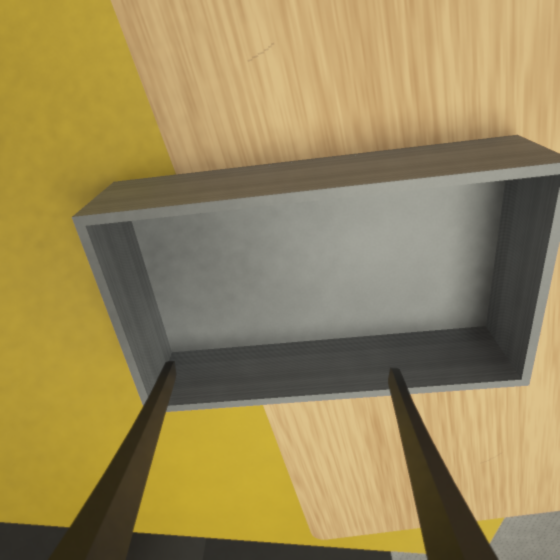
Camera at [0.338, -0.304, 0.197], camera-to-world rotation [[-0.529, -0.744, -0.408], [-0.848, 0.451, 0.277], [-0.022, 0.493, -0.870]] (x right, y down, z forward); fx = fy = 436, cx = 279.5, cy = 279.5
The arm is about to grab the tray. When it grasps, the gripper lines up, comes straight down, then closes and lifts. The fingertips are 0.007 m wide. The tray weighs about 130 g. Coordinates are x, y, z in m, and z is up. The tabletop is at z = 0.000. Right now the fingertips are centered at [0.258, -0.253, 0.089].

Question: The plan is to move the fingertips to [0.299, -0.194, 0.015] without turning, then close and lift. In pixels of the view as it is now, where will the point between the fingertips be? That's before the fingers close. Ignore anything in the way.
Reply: [132, 255]

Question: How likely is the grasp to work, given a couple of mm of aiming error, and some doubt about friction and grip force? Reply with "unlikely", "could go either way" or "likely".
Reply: likely
